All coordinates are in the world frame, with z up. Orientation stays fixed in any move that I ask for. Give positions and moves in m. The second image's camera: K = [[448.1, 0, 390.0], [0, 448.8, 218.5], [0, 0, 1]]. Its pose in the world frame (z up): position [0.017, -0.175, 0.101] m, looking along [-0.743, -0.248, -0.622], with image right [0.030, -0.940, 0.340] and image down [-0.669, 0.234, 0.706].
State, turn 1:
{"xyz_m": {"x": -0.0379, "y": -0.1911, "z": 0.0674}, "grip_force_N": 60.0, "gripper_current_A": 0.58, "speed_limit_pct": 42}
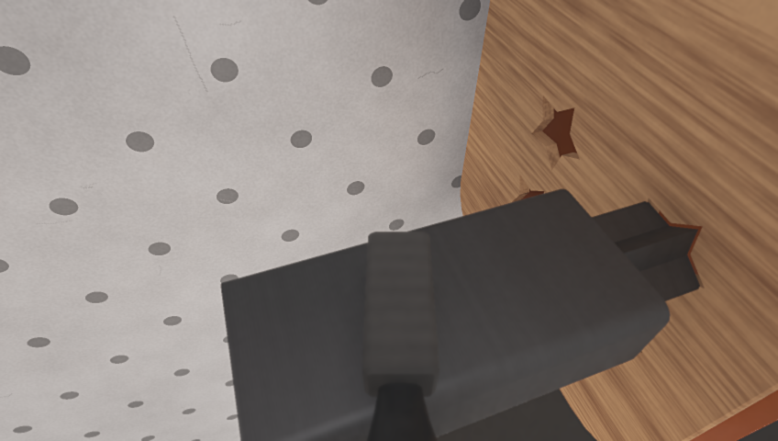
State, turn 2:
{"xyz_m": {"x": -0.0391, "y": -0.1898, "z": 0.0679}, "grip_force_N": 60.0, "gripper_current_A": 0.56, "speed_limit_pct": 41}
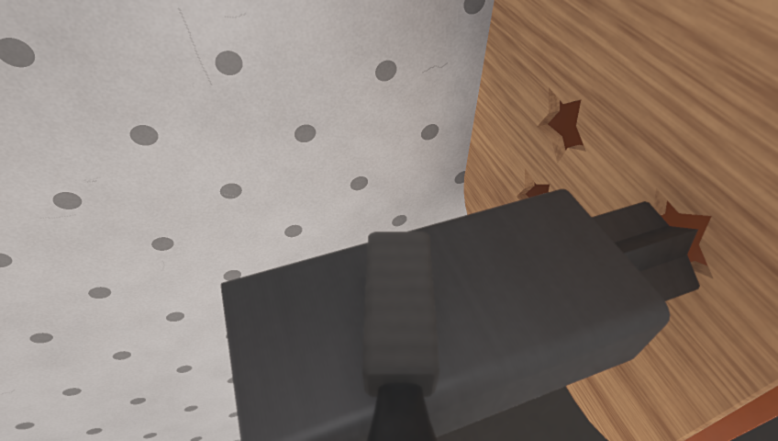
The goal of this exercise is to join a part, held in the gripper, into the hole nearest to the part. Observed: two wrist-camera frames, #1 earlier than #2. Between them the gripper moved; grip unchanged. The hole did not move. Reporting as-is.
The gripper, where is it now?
{"x": -0.0391, "y": -0.1898, "z": 0.0679}

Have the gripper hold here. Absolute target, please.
{"x": -0.0391, "y": -0.1898, "z": 0.0679}
